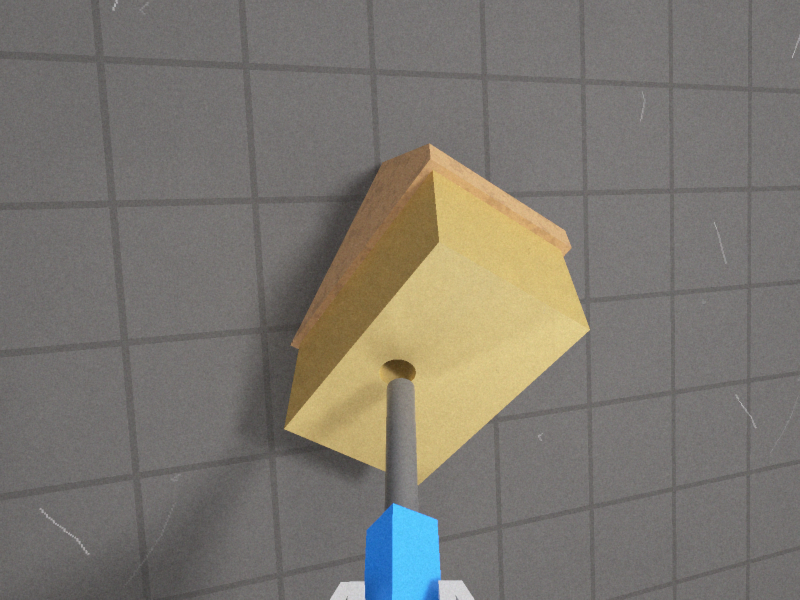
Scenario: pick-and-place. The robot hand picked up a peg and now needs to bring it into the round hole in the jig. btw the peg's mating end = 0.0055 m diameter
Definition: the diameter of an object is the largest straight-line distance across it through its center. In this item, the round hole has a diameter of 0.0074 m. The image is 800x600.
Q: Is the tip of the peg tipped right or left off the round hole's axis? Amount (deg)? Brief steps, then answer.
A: Tip at (400, 386)
30 mm back along its center line: (401, 517)
If it were straight, that would be at (401, 519)
The difference has a component of 0.6 px right
At about 6.24 px/mm, that's 0.6 / 6.24 = 0.1 mm
Its tail end leans asin(0.1 / 30) = 0° that way
Answer: 0°
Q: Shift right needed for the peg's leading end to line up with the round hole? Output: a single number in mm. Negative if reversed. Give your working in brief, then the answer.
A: Tip at (400, 386), round hole at (397, 372)
Gap along the axis ≈ 3.8 mm
Pushed straight in, it lands at (400, 372)
Its miss has a component of 3.1 px right
Scale that way ≈ 4.94 px/mm
Offset = 3.1 / 4.94 = 0.6 mm
Answer: -0.6
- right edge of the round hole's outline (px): (415, 372)
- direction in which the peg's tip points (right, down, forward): [0.00, -0.59, 0.81]
